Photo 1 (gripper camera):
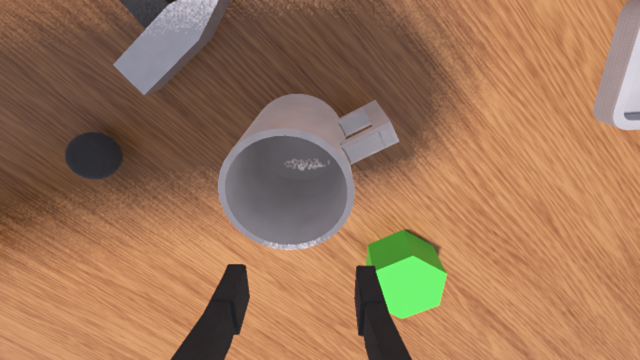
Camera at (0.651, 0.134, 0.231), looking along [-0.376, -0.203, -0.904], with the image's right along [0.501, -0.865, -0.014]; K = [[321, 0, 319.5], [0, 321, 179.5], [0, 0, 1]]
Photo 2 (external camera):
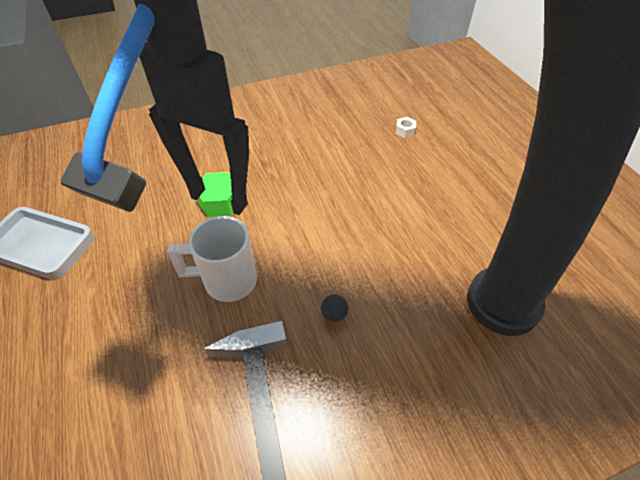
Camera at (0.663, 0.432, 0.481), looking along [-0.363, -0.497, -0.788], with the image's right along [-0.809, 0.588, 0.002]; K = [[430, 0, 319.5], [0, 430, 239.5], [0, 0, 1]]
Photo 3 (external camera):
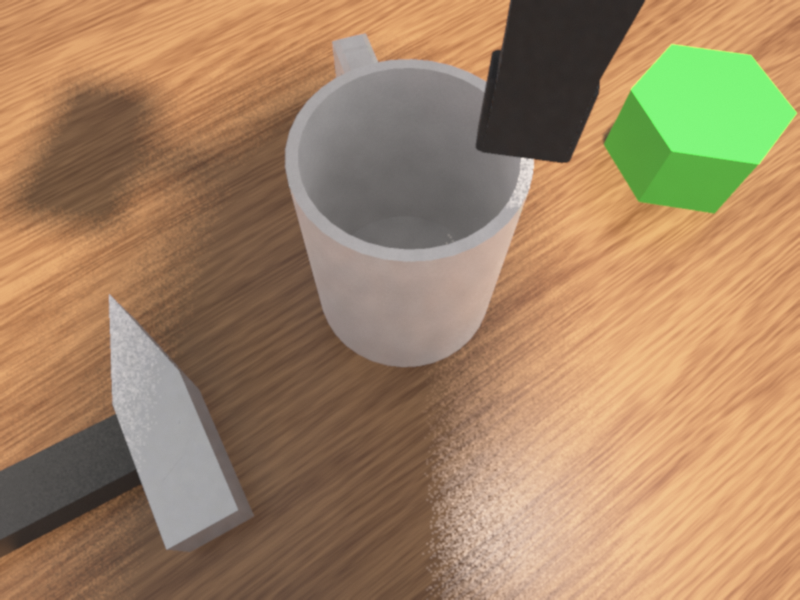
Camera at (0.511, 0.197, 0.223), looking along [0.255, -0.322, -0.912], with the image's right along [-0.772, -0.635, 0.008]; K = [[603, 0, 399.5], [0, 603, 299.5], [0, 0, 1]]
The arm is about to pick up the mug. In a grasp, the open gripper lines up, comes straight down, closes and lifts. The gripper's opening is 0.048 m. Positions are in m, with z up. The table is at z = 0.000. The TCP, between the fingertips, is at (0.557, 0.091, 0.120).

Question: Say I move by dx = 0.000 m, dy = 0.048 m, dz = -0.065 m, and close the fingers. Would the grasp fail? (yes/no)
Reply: no

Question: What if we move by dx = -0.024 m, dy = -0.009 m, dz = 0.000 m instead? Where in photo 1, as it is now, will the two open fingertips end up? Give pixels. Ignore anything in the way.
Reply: (243, 321) and (342, 322)

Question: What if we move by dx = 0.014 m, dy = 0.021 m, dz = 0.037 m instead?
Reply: (182, 310) and (333, 311)
